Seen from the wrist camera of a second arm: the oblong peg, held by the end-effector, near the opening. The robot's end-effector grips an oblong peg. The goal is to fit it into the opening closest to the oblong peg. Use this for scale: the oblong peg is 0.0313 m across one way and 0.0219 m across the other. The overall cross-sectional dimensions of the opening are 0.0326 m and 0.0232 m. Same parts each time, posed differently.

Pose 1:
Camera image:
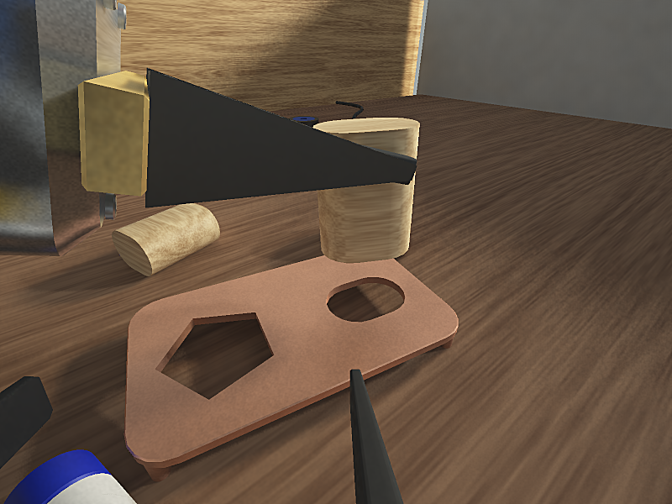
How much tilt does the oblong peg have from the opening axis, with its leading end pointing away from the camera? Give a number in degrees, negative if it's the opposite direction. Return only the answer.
-1

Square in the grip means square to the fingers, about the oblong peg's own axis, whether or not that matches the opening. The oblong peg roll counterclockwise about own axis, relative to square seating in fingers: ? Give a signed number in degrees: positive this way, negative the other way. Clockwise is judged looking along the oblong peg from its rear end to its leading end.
-18

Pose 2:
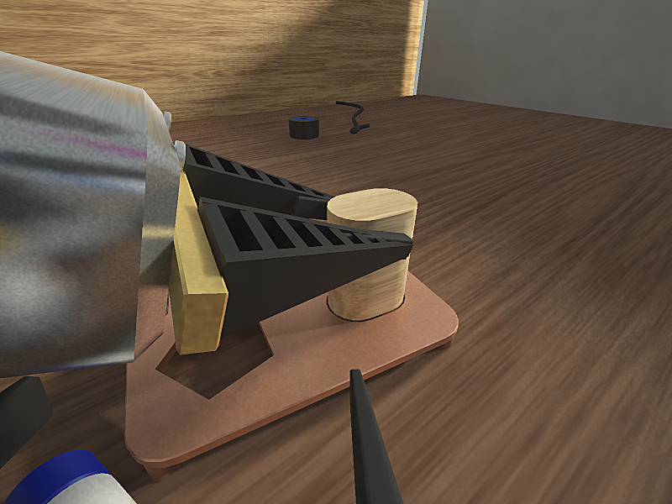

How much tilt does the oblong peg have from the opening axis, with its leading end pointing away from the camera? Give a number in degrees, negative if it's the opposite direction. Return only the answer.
0

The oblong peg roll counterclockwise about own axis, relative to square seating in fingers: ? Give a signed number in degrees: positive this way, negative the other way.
0

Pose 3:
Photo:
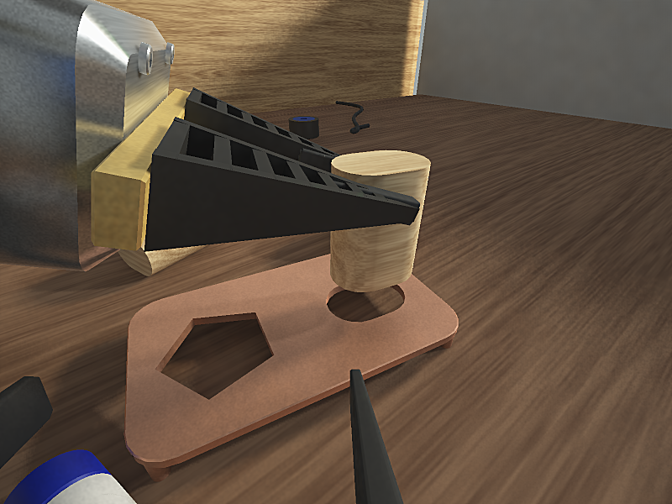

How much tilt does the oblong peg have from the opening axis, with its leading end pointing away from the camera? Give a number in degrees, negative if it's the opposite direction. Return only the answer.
0

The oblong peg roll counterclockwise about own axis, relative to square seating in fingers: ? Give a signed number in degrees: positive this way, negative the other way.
8

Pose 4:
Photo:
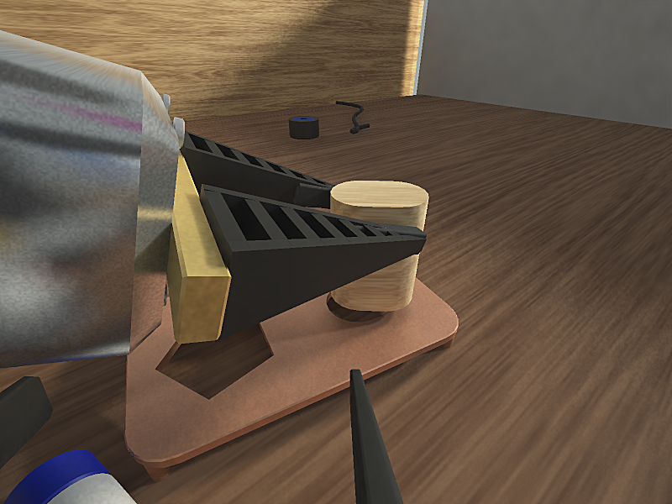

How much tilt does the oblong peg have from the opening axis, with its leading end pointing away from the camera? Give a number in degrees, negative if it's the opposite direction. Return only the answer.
0

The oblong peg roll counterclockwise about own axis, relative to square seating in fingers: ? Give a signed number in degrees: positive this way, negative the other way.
-29

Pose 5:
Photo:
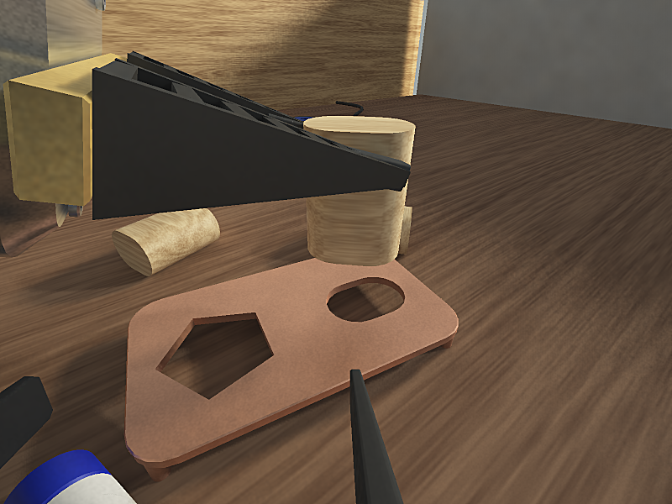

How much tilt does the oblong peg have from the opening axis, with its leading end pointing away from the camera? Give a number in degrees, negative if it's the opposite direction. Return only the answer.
0

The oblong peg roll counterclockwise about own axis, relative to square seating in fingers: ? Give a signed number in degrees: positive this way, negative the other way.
-32

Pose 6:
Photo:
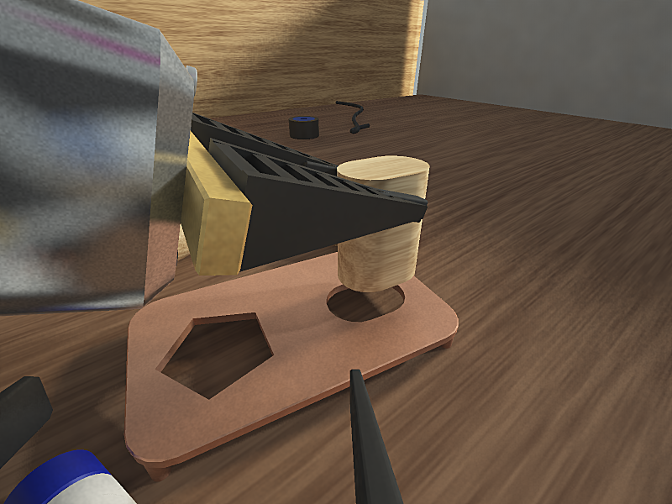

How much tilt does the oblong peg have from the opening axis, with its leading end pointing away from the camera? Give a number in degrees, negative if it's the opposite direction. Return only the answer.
-1

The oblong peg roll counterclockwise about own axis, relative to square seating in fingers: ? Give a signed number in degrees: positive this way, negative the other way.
0
